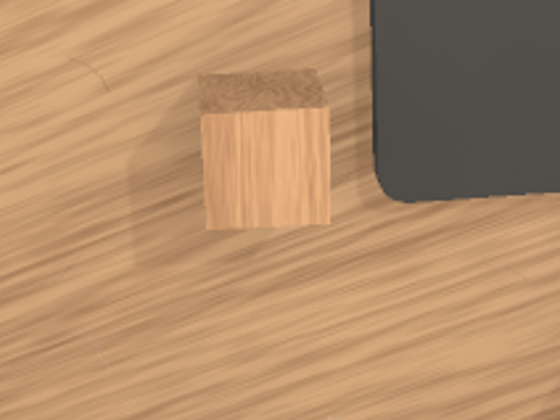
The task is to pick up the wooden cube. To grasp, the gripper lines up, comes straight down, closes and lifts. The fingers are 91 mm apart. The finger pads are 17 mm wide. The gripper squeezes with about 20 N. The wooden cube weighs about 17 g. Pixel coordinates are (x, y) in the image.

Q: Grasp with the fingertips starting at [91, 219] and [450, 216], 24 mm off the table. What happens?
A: It's held firmly, and lifts cleanly.
